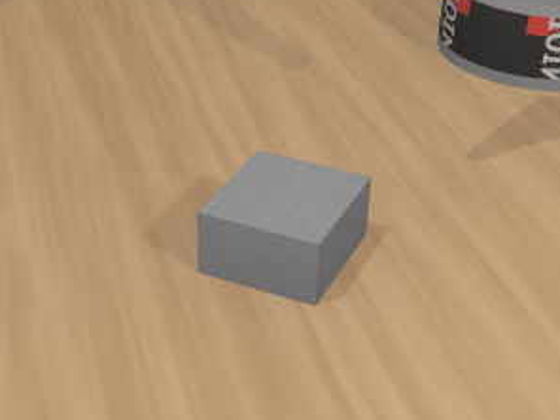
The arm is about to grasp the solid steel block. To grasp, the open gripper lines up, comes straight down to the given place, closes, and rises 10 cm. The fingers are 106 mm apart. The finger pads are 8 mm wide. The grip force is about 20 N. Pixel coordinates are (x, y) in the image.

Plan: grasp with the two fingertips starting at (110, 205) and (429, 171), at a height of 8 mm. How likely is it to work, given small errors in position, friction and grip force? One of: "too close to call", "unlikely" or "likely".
unlikely
